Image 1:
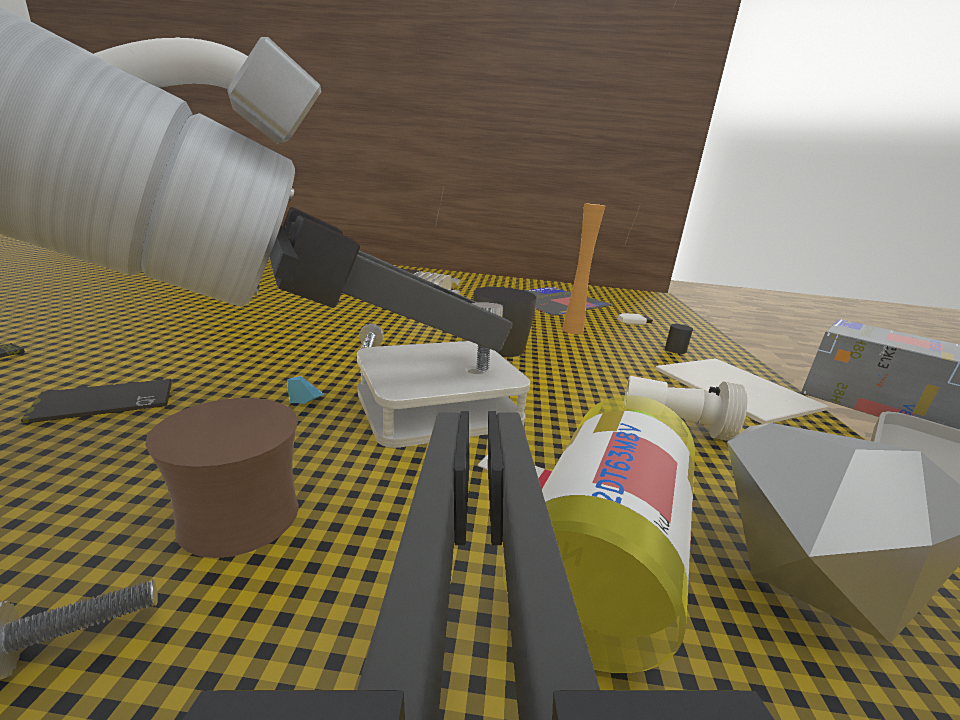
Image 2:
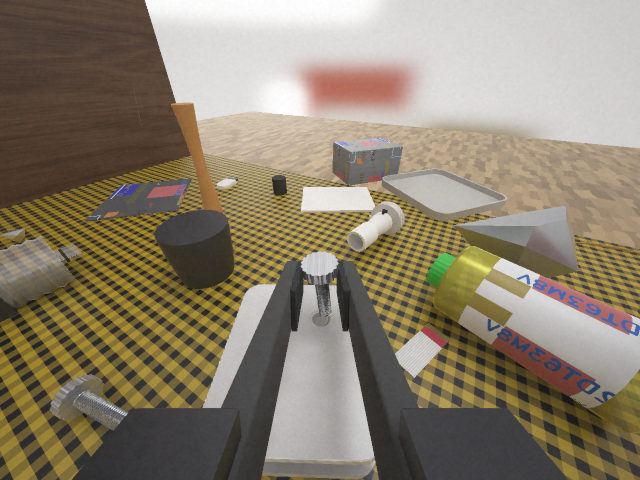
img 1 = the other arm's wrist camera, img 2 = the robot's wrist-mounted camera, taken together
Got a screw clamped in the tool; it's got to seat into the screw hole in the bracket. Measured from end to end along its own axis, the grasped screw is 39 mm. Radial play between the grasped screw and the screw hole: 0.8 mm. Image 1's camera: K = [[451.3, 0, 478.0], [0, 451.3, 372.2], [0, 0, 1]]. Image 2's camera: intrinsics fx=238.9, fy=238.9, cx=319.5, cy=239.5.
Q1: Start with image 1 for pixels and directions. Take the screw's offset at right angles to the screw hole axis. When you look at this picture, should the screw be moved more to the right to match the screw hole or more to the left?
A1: left
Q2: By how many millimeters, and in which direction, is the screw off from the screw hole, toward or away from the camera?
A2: 1 mm toward the camera
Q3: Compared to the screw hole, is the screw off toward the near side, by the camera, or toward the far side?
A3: Toward the near side, 1 mm.
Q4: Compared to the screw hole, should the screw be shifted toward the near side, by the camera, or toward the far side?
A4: Toward the far side, 1 mm.
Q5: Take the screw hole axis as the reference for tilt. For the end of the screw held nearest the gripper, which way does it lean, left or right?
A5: left
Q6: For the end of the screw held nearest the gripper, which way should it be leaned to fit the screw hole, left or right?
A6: right
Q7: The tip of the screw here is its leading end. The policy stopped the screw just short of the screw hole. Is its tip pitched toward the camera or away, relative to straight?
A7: Its tip is pitched toward the camera.
